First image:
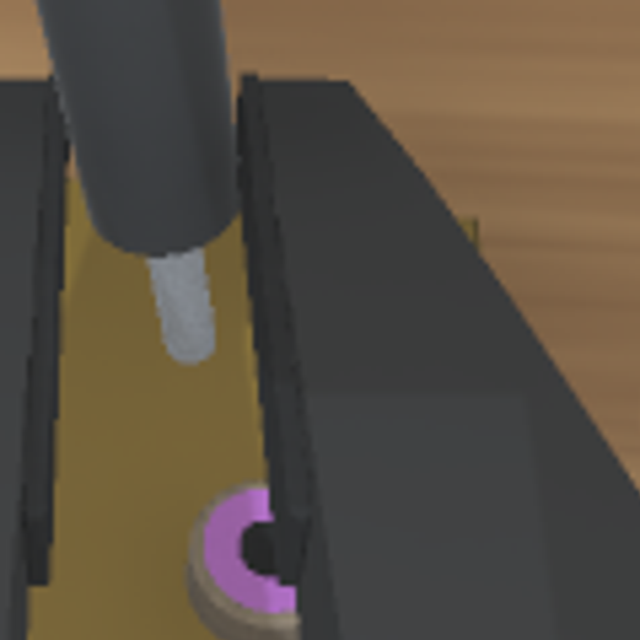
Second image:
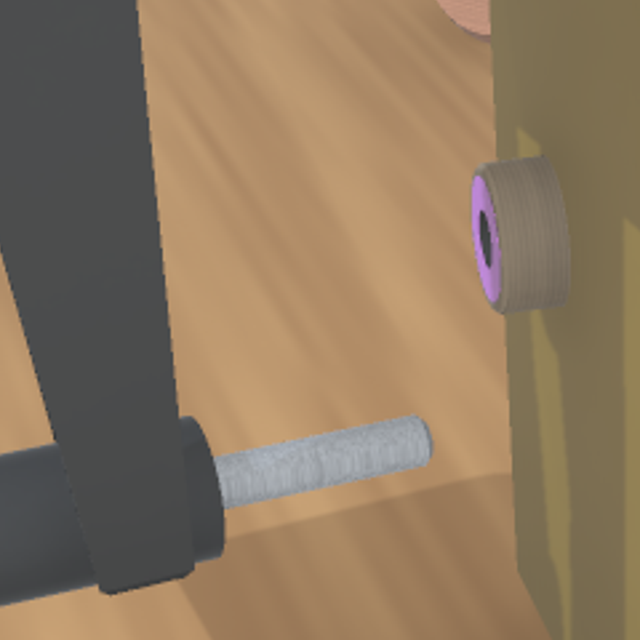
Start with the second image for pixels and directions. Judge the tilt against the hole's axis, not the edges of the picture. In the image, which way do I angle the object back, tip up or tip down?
Tip down
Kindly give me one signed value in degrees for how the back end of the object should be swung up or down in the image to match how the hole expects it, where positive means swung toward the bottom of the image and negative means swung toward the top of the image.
-4°
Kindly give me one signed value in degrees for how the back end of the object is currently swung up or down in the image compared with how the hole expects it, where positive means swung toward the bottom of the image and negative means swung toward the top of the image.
+4°
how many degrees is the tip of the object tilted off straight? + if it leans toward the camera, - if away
-9°
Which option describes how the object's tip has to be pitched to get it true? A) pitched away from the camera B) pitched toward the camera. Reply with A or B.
B
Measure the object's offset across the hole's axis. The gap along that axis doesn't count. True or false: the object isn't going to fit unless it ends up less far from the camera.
False
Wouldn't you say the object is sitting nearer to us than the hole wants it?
Yes
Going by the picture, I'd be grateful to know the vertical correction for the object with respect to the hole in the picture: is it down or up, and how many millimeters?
Up, 14.6 mm
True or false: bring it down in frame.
False
